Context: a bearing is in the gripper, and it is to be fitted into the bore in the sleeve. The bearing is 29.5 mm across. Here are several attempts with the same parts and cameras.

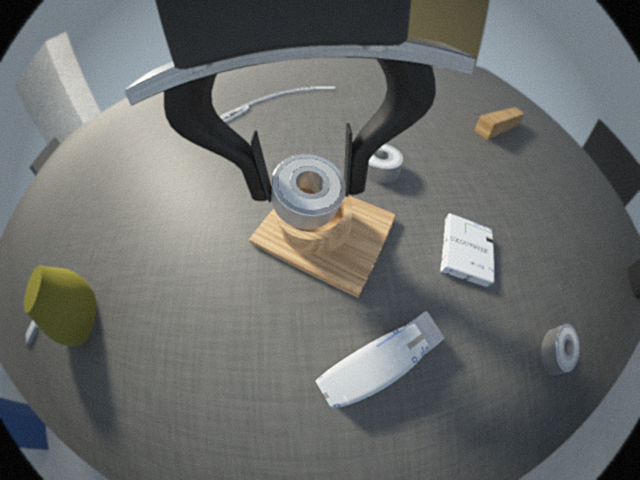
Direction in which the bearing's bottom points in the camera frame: [-0.20, 0.35, 0.91]
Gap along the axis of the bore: 11.1 mm

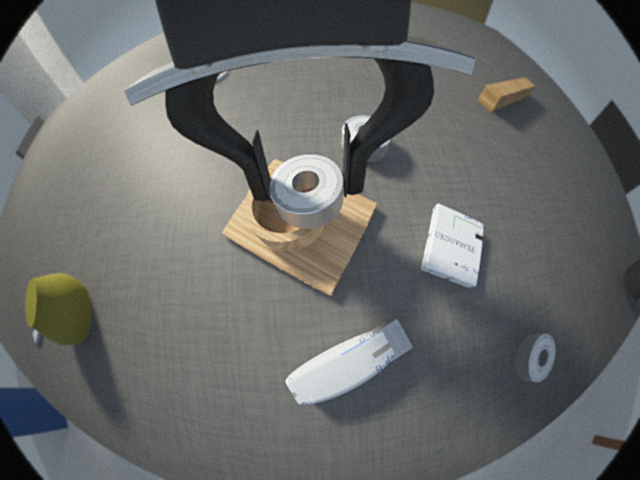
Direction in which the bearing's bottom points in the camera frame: [0.09, 0.39, 0.92]
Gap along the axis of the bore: 1.5 mm

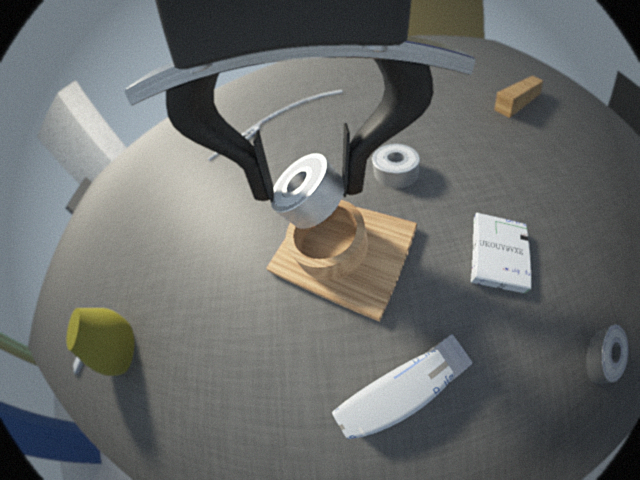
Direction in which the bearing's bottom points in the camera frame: [0.59, 0.46, 0.66]
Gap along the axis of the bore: 13.7 mm

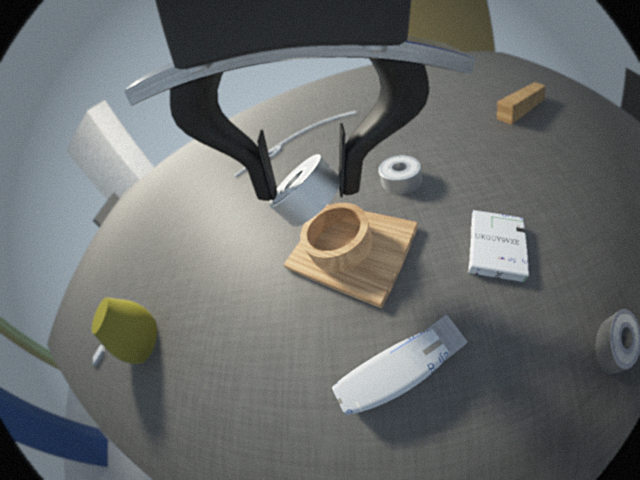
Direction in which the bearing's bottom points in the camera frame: [0.67, 0.60, 0.44]
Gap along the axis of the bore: 26.9 mm

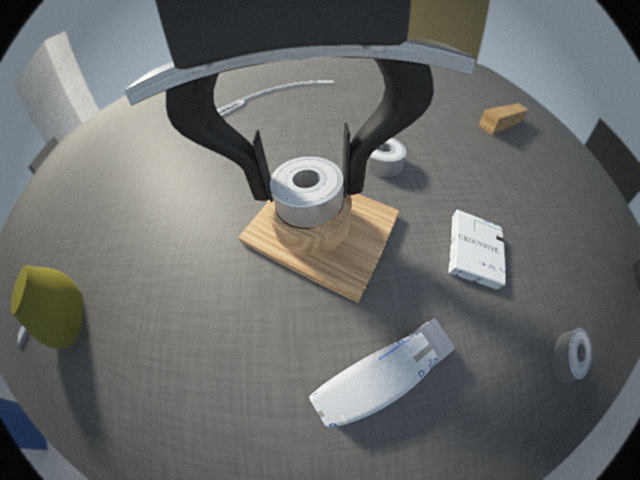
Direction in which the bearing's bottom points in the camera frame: [0.04, 0.53, 0.84]
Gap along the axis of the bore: 0.7 mm

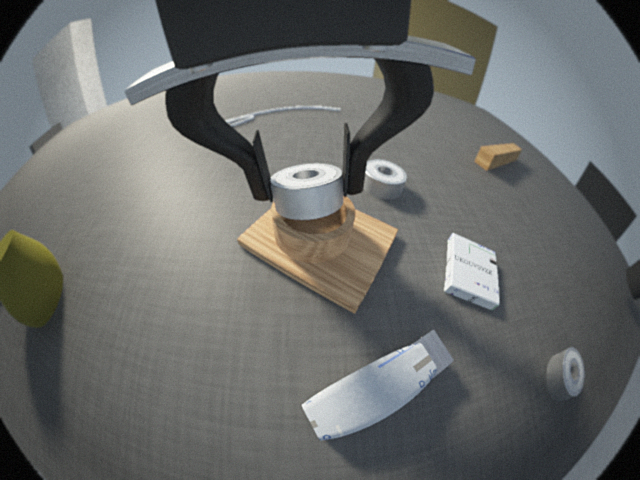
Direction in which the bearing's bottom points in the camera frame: [0.08, 0.81, 0.58]
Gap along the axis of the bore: 4.3 mm
